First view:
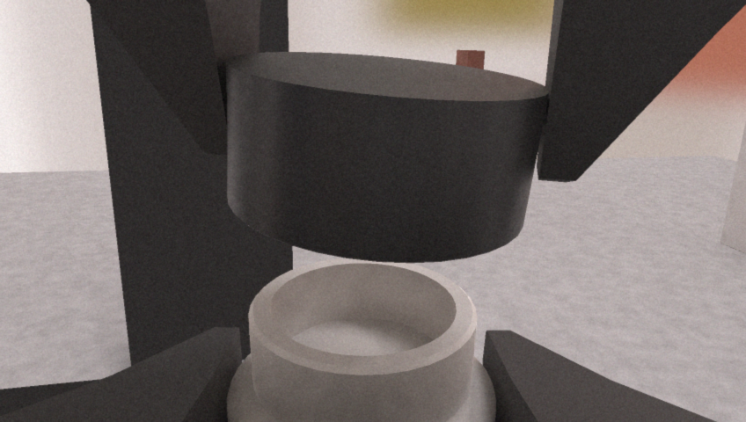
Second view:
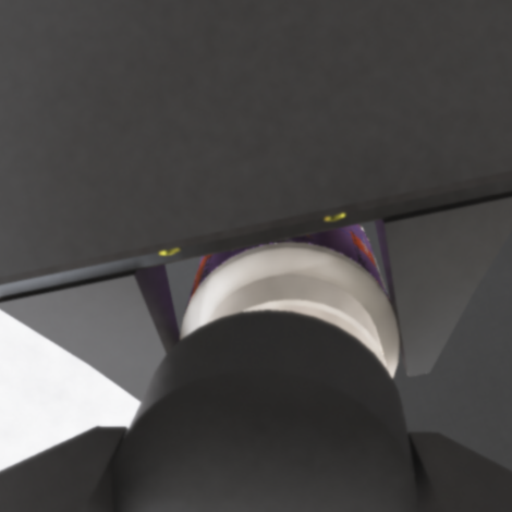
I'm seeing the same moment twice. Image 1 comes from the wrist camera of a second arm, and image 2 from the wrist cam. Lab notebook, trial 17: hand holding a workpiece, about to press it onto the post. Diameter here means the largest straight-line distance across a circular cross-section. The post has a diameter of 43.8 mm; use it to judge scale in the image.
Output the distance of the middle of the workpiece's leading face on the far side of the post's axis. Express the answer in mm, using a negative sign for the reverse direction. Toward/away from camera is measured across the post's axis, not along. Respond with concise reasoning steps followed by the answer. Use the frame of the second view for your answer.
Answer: The second view: leading end at [273, 427], post at [291, 392]
The first view: leading end at [376, 199], post at [363, 302]
Let g be the gap along the axis, d the offset away from the second view's camera, and s the offset to the right in the second view
s ≈ -3.5 mm
In the second view it looks 6.3 mm out along the axis: 0.53 g + 0.85 d + 0.02 s = 6.3
In the first view it looks 17.0 mm out along the axis: 0.87 g + 0.47 d + 0.1 s = 17.0
Solving: g = 24.0 mm, d = -7.5 mm
=> -7.5
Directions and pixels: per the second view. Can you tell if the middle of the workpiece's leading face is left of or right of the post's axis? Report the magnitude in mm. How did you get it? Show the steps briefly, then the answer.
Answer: Leading end at [273, 427], post at [291, 392]
Gap along the axis ≈ 23.7 mm
Pushed straight on, it lands at [274, 363]
Its miss has a component of 16.1 px left
Scale that way ≈ 4.57 px/mm
Offset = 16.1 / 4.57 = 3.5 mm
=> 3.5 mm left
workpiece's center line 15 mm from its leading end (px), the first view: [384, 110]
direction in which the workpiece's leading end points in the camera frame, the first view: [-0.09, 0.93, 0.35]
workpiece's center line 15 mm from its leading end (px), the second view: [266, 480]
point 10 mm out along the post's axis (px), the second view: [291, 418]
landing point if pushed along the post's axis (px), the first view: [373, 323]
